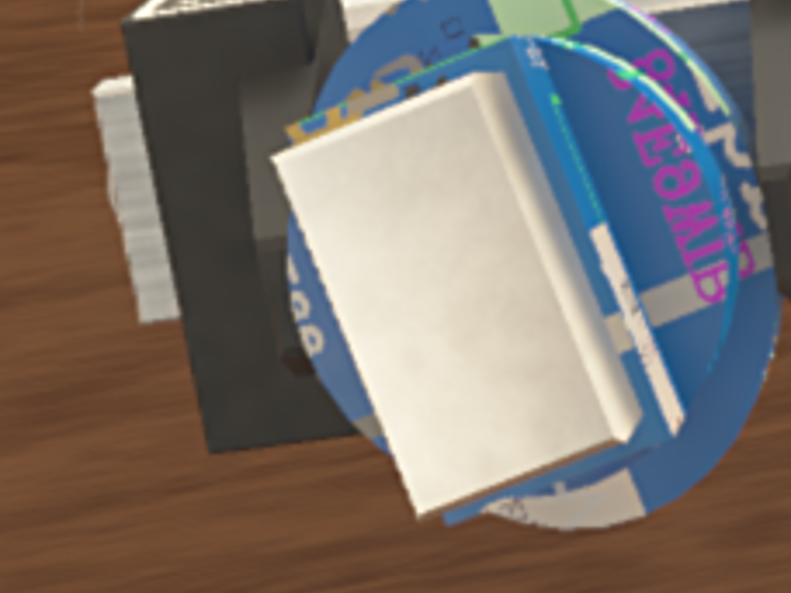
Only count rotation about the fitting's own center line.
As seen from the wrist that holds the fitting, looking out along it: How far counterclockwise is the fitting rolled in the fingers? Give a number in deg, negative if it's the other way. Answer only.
-14
